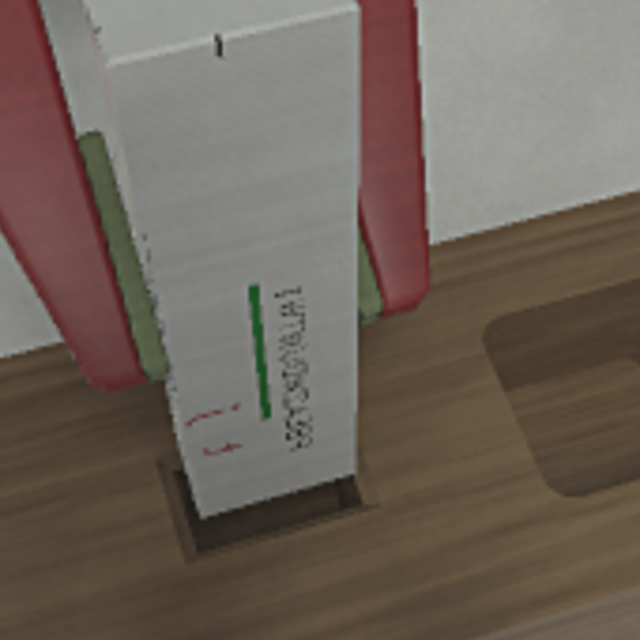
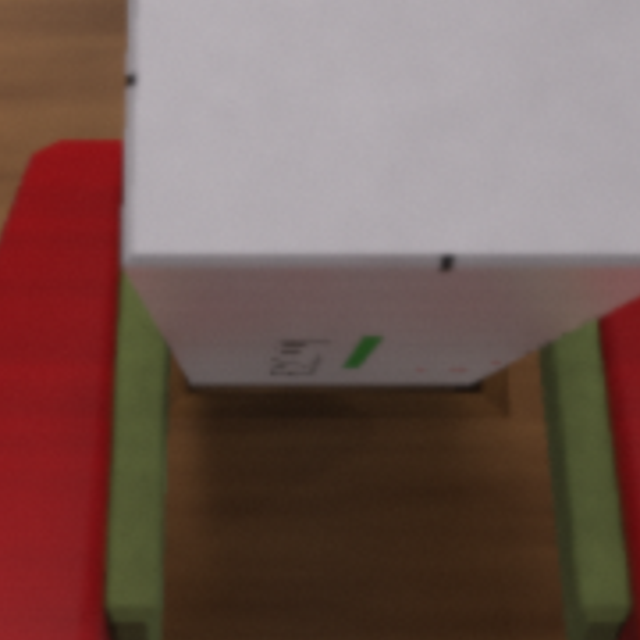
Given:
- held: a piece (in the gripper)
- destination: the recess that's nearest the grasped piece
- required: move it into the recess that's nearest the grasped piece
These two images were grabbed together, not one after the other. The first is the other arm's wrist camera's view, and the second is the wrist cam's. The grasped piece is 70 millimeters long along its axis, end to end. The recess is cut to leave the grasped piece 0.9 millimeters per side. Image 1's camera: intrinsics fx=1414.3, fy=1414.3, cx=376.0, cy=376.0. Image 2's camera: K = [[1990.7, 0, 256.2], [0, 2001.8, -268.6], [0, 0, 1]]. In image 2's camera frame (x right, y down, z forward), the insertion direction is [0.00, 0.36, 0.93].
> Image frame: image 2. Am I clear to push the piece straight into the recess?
Yes. It's lined up and straight, so slide it straight in.
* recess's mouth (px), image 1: (267, 481)
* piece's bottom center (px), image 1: (267, 462)
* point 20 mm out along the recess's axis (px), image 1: (257, 392)
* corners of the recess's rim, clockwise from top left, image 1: (171, 465), (334, 418), (364, 498), (195, 547)
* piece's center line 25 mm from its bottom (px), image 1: (254, 340)
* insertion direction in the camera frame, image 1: [-0.02, 0.52, 0.85]
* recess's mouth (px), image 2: (333, 305)
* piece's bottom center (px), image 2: (329, 309)
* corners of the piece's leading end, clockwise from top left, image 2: (192, 236), (465, 236), (470, 383), (191, 383)
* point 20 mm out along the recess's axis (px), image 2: (346, 273)
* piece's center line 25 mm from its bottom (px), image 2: (346, 268)
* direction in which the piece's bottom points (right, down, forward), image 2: [0.00, 0.36, 0.93]
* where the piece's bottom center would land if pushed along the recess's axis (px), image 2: (328, 314)
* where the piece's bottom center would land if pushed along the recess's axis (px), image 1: (269, 476)
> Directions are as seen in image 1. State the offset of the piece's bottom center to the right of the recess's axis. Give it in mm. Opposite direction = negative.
0
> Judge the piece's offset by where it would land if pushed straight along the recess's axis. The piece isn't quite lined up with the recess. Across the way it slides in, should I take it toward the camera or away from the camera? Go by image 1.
toward
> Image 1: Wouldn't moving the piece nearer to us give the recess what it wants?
Yes
